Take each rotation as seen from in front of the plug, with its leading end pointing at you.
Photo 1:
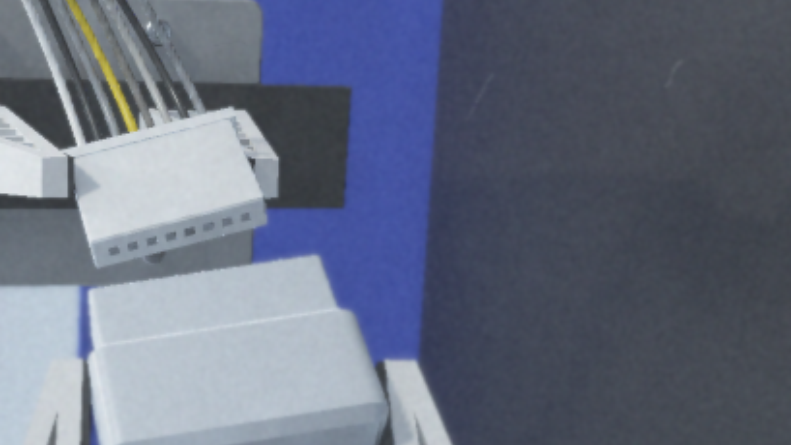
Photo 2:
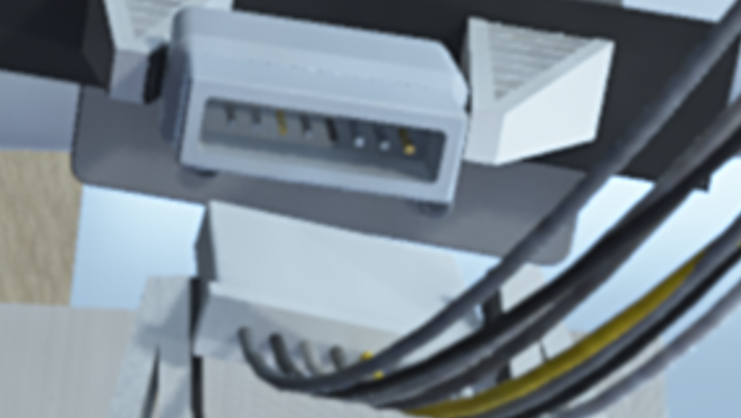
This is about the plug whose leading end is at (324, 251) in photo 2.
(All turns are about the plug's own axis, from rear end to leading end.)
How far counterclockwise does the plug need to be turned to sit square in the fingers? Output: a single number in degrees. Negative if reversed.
-16
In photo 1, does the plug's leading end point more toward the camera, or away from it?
toward
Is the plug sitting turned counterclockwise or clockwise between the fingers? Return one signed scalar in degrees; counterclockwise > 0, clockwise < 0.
16
